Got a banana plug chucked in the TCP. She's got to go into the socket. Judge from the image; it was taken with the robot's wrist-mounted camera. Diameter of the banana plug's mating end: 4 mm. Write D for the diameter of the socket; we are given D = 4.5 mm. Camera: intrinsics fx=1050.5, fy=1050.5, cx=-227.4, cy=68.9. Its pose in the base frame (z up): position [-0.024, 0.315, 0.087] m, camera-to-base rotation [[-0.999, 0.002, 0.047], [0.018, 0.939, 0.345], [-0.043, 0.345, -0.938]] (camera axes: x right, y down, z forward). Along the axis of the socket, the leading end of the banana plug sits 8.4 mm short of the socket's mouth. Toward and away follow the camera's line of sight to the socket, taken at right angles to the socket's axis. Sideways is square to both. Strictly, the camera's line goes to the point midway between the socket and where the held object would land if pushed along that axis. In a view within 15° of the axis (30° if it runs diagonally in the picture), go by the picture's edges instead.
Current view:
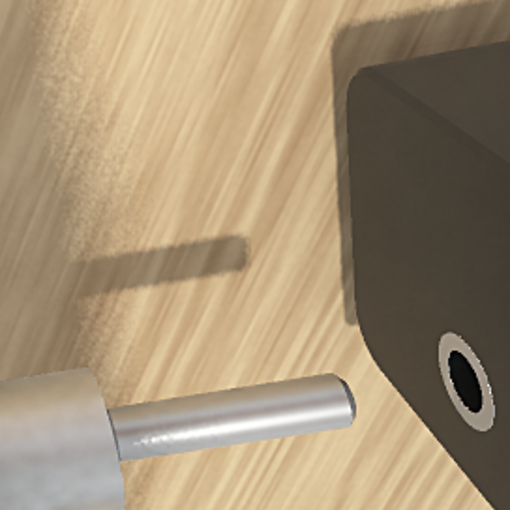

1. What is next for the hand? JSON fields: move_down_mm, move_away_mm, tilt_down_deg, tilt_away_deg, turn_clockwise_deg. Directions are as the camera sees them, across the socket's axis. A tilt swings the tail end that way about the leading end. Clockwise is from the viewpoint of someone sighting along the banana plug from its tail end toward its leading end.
{"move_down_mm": 0.0, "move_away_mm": 0.0, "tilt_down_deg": 0, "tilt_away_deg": 0, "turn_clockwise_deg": 0}
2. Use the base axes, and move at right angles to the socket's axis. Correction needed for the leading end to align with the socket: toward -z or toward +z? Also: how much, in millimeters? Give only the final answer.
0.0 mm
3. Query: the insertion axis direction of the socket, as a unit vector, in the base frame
[-0.98, -0.20, 0.00]
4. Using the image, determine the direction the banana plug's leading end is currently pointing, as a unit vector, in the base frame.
[-0.98, -0.21, 0.00]
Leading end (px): [347, 398]
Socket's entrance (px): [465, 381]
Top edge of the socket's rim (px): [454, 350]
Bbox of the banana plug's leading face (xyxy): [339, 379, 356, 418]
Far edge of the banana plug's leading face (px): [341, 399]
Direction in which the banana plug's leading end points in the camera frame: [0.97, -0.20, -0.12]
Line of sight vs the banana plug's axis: 73 deg
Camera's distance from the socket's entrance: 9.6 cm
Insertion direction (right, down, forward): [0.97, -0.19, -0.12]
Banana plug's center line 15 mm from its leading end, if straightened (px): [144, 429]
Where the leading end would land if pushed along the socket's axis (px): [465, 381]
